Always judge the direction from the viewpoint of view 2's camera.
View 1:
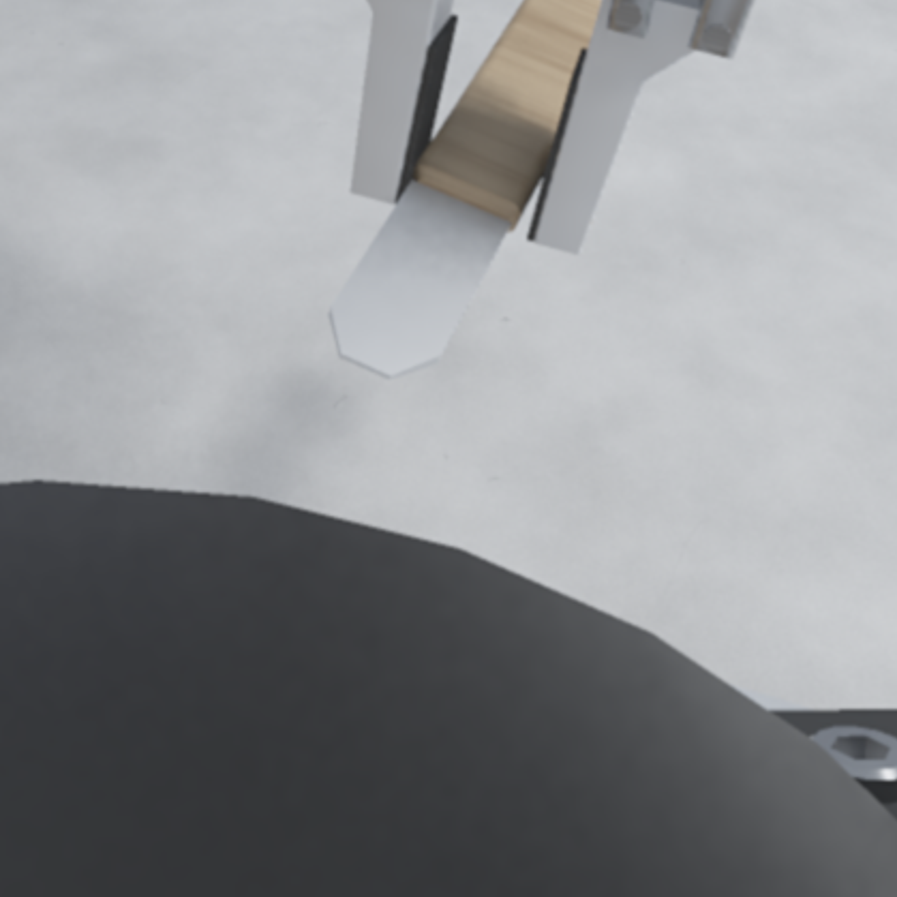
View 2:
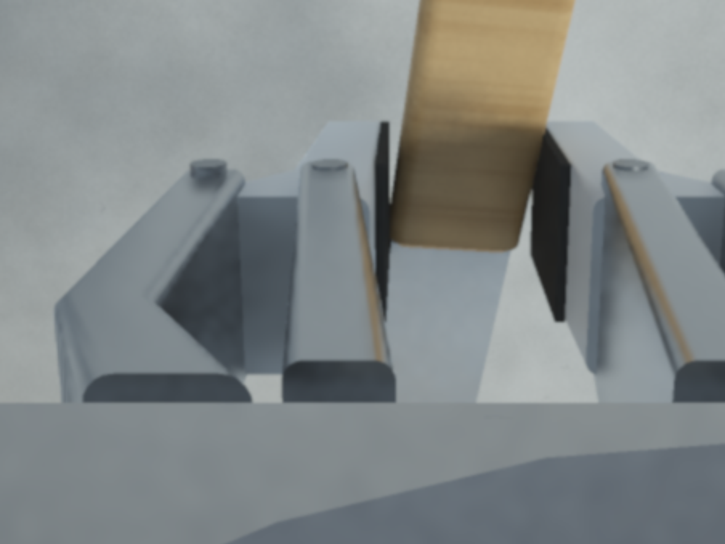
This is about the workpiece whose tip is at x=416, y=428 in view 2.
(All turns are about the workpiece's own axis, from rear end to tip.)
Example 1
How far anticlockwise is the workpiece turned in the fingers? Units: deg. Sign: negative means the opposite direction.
4.1
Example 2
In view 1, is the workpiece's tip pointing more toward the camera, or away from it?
toward
